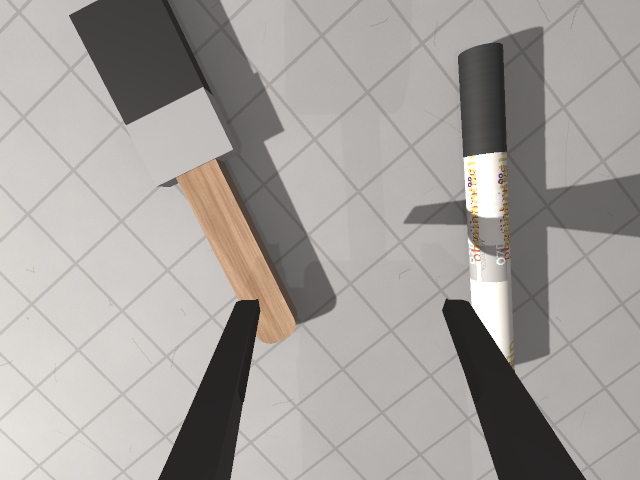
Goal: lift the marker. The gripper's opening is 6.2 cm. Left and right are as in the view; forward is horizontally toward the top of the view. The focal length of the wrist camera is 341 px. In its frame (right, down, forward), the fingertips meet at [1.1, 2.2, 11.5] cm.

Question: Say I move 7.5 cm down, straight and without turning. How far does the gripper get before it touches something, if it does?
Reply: About 2.8 cm
